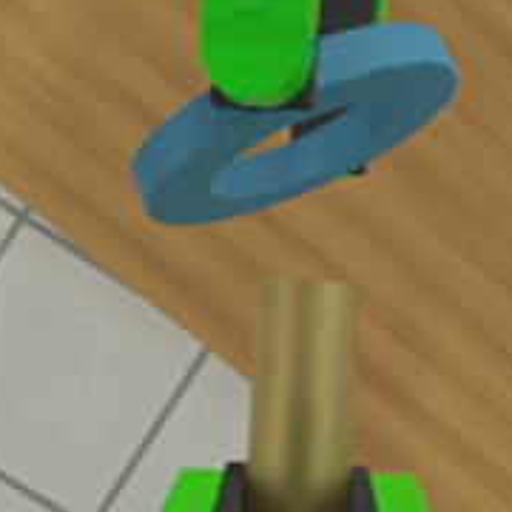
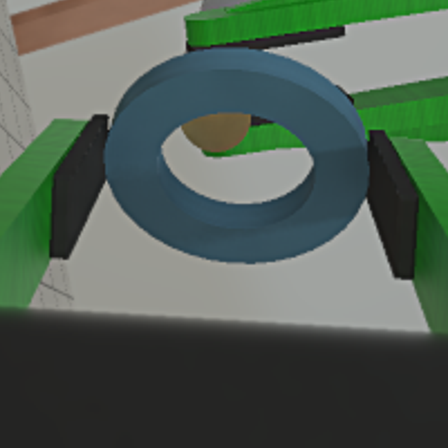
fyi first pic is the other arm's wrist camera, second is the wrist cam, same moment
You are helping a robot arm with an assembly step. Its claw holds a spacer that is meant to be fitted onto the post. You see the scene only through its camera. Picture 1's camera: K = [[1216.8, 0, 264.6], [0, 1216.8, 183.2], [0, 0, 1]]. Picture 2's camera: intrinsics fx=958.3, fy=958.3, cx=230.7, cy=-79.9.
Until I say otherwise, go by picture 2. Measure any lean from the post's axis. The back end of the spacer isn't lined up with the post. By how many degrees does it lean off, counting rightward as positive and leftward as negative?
-3°
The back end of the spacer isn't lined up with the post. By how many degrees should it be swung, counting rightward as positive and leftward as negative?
+3°
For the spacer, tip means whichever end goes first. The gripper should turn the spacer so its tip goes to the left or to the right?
So the tip goes to the left.
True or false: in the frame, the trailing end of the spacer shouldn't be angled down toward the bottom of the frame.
True
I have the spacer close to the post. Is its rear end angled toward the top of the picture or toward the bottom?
Bottom
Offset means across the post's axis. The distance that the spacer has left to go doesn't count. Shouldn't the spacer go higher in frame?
Yes
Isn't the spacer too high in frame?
No
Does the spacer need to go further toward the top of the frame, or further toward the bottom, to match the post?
Further toward the top
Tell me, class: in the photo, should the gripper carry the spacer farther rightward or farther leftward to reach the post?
It should carry it farther leftward.
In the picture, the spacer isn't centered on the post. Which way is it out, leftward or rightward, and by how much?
Rightward, 3.9 mm
